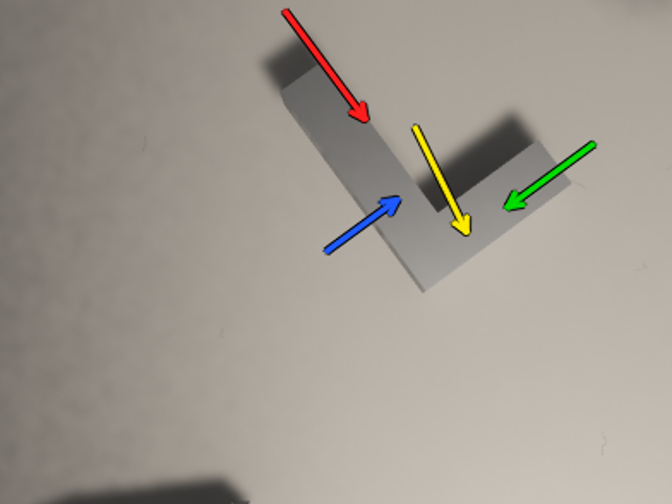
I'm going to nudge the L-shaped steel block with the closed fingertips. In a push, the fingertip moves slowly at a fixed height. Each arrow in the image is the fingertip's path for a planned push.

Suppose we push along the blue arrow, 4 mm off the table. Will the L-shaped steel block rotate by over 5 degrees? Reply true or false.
false
